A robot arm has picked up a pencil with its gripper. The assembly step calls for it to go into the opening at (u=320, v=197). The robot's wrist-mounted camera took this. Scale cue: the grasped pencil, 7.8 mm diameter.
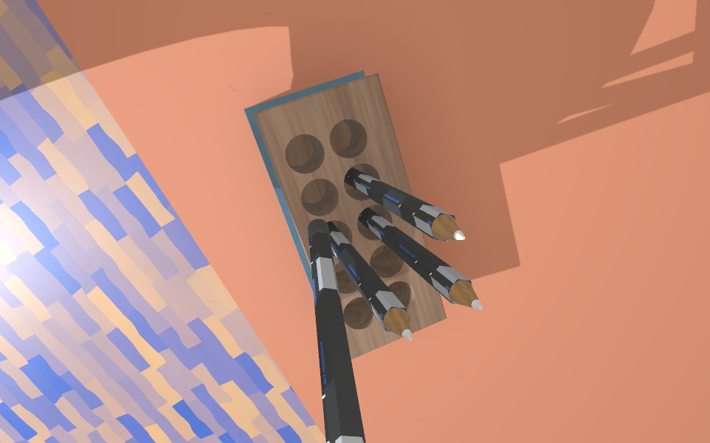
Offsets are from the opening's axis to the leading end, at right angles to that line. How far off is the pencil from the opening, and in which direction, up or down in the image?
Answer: 8 mm down
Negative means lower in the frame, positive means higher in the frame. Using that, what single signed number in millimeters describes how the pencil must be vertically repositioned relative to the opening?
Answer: +8 mm
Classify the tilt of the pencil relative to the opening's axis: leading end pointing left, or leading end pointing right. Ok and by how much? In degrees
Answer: right, 6°
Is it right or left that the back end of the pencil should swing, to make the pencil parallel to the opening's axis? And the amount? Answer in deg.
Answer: right, 6°
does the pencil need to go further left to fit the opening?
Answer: no
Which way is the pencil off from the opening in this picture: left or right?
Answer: left
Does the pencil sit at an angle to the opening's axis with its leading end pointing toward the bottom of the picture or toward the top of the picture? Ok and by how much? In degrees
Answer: up, 11°
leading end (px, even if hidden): (317, 227)
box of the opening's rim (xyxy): [301, 178, 338, 216]
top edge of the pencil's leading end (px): (317, 220)
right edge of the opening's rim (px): (338, 196)
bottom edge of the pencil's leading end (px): (318, 233)
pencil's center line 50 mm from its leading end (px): (328, 304)
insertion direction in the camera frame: [-0.24, -0.23, 0.94]
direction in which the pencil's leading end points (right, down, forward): [-0.13, -0.42, 0.90]
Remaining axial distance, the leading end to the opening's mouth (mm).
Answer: Can't tell exactly when looking along the axis: about 5 to 24 mm. A look from the side would settle it.
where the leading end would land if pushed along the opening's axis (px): (311, 218)
